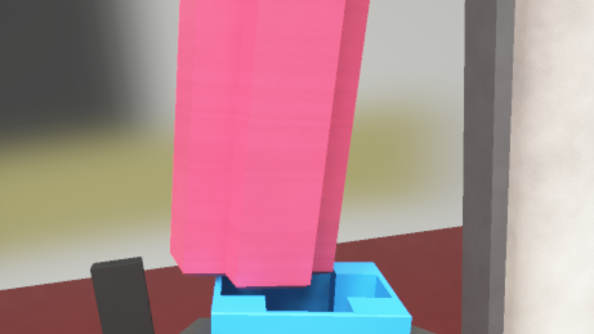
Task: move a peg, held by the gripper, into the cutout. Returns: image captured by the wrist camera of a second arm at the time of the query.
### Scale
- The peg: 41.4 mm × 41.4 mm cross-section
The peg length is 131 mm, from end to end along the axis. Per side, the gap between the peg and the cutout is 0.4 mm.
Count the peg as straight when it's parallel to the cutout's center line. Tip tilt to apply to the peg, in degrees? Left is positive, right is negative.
-4°

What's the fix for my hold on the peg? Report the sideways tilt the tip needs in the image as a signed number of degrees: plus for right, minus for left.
4°

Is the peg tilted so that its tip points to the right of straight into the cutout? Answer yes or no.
no

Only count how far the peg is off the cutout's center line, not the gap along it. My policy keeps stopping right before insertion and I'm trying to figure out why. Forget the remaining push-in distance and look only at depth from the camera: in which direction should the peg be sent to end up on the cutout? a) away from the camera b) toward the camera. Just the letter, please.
b

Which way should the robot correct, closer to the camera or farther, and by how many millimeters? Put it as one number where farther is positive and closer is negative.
-11.2 mm

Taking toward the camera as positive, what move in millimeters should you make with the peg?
11.2 mm

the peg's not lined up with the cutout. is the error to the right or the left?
to the left

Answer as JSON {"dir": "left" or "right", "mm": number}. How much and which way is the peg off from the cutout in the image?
{"dir": "left", "mm": 14.4}
